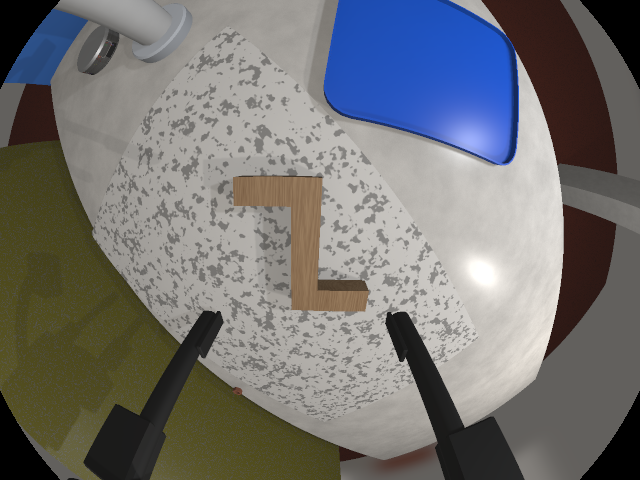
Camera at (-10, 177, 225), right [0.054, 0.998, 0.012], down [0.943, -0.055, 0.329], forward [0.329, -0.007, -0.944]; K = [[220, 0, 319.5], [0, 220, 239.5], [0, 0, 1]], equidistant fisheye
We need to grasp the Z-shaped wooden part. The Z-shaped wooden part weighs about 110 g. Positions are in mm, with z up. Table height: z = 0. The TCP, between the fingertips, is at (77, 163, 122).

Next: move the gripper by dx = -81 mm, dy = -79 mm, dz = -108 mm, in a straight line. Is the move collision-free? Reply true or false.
false
